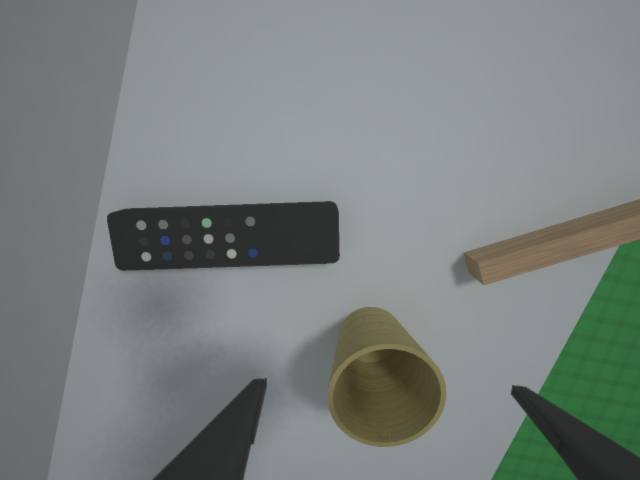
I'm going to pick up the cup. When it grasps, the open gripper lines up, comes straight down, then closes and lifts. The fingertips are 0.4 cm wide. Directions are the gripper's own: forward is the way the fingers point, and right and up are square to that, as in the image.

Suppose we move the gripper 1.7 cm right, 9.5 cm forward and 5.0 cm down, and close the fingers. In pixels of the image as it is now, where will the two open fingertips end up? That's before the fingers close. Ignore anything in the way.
[311, 360] and [453, 364]

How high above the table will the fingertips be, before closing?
5.3 cm

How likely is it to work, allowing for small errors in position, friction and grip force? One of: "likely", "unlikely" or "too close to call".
likely
